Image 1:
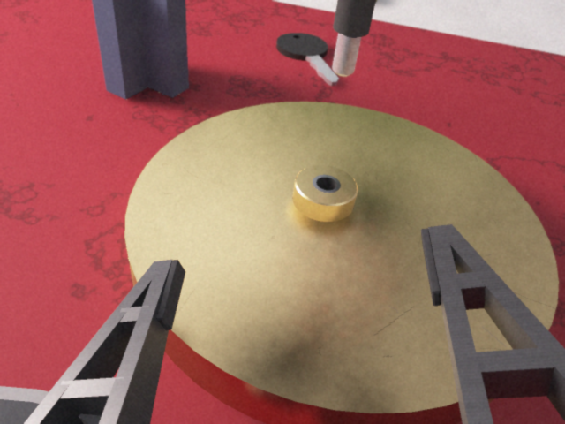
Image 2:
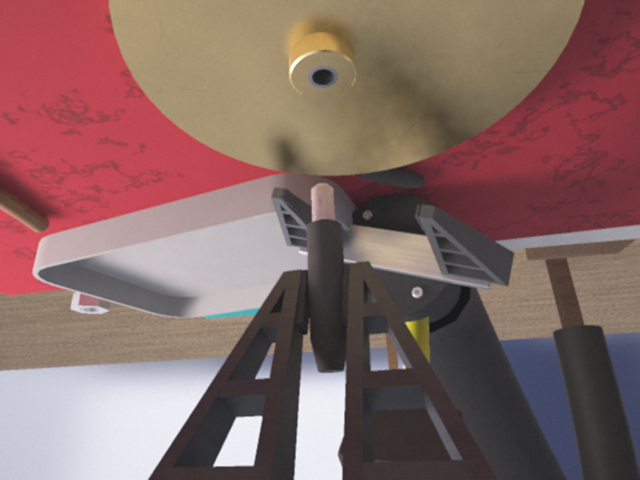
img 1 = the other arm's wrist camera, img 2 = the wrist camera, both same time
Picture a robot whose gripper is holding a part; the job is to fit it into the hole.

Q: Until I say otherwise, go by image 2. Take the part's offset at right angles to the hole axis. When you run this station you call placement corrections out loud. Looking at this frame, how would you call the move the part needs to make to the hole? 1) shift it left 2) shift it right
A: 2
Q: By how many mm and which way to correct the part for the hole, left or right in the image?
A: 2 mm right
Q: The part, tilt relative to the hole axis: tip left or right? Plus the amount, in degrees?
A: 0°
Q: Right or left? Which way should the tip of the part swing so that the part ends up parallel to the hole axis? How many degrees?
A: 0°
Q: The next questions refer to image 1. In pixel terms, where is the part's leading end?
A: [342, 72]
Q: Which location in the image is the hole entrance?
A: [326, 183]
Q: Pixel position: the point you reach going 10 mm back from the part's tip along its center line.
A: [350, 33]
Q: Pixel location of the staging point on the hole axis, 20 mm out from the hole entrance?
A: [338, 126]
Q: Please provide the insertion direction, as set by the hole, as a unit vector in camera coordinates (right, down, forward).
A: [-0.10, 0.73, 0.68]
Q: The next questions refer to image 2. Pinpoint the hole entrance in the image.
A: [323, 77]
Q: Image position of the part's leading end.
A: [322, 187]
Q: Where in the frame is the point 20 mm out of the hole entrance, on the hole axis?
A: [325, 135]
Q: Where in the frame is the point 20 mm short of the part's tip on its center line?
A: [325, 261]
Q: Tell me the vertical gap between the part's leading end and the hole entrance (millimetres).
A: 35
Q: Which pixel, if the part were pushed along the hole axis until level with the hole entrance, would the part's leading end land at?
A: [317, 77]
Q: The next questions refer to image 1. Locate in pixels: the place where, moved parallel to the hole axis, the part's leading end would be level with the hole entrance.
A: [321, 182]
